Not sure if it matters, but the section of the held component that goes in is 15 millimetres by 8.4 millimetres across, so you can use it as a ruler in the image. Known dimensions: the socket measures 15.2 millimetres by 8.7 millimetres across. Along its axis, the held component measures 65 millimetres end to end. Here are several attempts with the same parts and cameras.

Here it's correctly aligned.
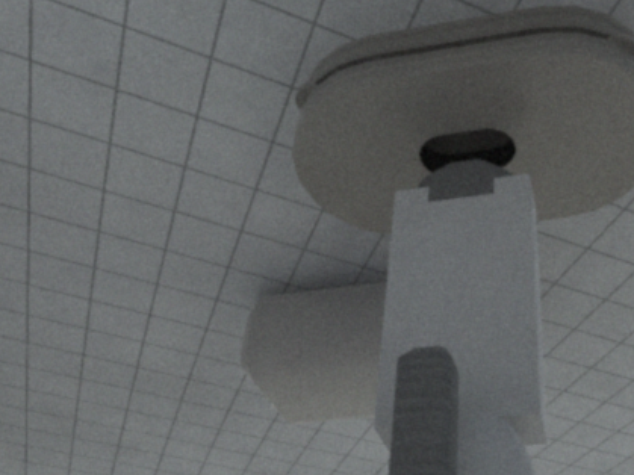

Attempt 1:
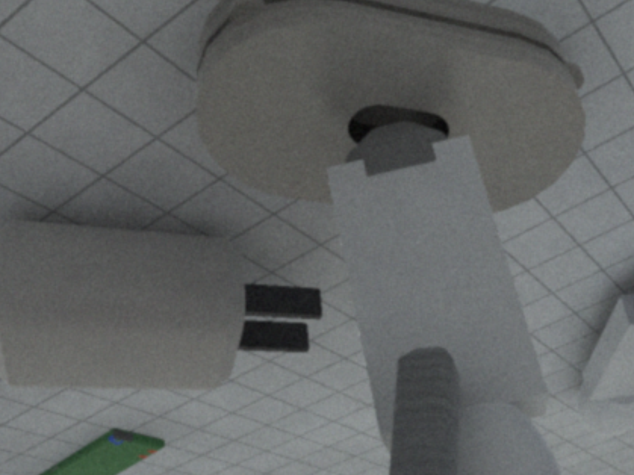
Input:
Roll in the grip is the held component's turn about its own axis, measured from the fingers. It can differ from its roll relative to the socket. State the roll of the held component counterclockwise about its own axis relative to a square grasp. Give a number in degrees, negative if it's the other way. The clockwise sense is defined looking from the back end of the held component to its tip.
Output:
-6
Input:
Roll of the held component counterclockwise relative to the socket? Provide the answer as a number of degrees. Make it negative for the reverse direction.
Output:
26
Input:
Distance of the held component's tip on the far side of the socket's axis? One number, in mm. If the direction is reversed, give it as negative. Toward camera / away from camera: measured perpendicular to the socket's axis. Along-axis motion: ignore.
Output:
-1.2
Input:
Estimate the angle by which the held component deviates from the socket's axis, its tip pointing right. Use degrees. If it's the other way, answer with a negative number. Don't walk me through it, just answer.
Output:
-4
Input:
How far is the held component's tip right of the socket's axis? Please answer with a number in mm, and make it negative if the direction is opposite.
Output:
-1.1
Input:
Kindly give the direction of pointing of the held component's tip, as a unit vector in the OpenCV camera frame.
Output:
[-0.23, -0.87, 0.43]

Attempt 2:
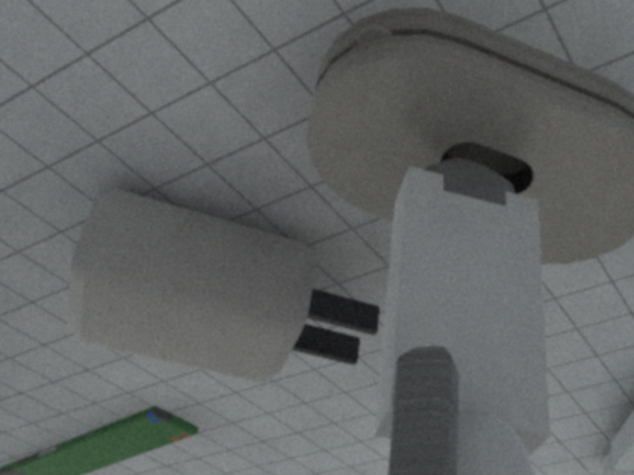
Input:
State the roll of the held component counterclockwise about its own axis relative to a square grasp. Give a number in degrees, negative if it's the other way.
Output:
-30
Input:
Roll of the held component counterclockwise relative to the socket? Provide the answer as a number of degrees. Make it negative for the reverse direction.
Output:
6
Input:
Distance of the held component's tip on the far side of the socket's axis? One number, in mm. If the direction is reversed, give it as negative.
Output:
-1.5
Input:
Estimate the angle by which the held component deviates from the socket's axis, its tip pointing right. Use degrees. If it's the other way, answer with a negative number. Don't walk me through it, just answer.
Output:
0
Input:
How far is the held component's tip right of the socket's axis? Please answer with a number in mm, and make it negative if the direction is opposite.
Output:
-3.2
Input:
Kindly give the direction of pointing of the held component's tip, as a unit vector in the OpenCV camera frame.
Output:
[0.02, -0.82, 0.57]

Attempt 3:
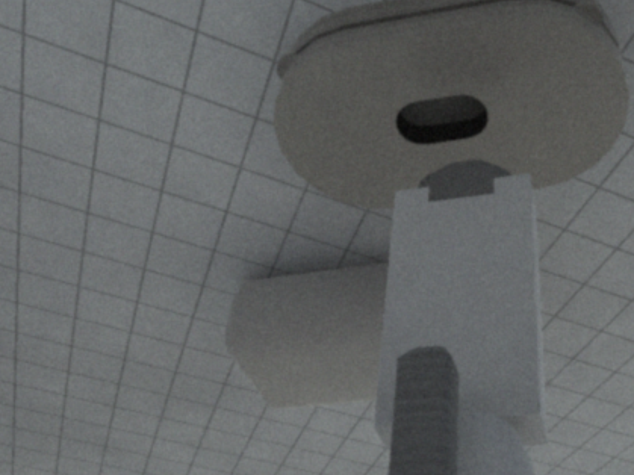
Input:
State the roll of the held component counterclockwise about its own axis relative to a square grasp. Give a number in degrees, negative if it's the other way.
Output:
0
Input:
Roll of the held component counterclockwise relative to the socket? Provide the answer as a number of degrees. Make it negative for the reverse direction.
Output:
0
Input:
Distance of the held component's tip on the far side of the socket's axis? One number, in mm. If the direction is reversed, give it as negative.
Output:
0.3
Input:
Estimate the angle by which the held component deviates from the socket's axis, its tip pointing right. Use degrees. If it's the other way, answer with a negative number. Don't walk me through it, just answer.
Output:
0
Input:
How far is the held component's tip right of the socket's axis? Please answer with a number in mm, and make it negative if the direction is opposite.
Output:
4.2
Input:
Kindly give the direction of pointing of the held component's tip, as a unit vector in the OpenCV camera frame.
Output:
[0.02, -0.82, 0.57]

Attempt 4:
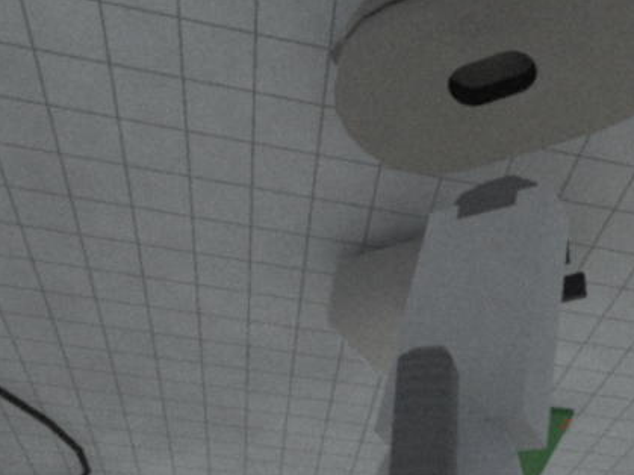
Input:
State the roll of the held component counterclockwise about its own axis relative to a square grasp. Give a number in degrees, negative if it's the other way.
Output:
15
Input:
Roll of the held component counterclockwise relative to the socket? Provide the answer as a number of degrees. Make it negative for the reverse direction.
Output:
3
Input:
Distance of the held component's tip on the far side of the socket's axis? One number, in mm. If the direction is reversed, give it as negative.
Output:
5.0
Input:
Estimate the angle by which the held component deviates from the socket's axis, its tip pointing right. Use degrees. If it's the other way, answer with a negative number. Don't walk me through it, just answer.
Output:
8
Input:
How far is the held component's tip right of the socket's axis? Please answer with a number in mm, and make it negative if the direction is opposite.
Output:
1.7
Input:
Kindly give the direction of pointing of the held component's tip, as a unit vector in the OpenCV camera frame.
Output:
[0.16, -0.78, 0.60]

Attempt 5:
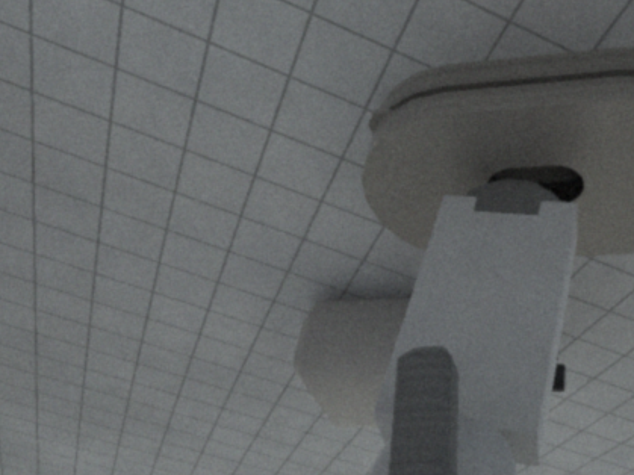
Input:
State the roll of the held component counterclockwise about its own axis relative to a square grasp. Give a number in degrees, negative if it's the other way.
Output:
-4
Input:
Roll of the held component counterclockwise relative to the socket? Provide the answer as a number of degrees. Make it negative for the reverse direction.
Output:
-4
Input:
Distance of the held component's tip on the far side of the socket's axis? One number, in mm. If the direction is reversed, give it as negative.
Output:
-0.2
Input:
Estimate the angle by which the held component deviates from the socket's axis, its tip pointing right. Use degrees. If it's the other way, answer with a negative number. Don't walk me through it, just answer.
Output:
6
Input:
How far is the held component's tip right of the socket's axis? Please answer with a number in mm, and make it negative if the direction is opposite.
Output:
-2.6
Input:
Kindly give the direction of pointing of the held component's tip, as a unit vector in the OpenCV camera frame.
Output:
[0.21, -0.78, 0.59]

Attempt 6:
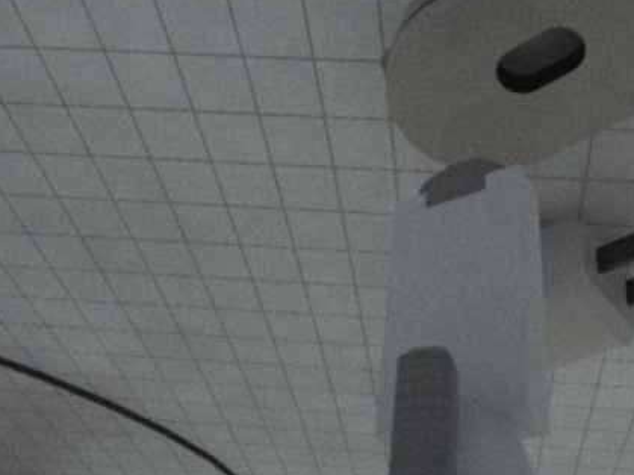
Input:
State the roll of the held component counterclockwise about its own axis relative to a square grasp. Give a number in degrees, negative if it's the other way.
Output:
13
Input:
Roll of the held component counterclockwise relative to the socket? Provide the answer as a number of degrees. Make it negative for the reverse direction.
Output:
-12
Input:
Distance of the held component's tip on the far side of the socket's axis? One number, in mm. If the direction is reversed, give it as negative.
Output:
7.6
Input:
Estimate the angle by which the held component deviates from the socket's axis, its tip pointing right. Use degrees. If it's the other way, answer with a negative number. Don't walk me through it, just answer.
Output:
-3
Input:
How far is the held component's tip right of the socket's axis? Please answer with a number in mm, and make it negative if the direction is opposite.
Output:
-10.2
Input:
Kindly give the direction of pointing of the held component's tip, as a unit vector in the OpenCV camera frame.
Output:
[0.02, -0.82, 0.57]
